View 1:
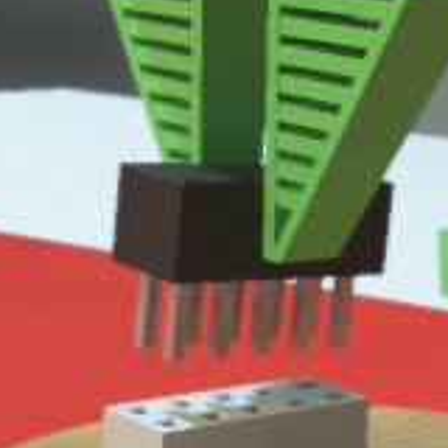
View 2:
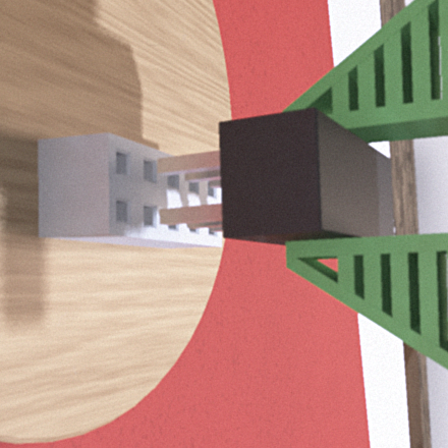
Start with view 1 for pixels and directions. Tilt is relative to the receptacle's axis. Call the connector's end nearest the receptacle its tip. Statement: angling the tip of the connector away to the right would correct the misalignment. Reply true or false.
true
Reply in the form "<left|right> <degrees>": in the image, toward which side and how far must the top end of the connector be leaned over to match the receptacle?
left 3
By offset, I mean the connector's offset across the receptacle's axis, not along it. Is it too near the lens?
No
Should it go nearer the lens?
Yes
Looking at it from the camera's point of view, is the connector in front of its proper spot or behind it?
behind
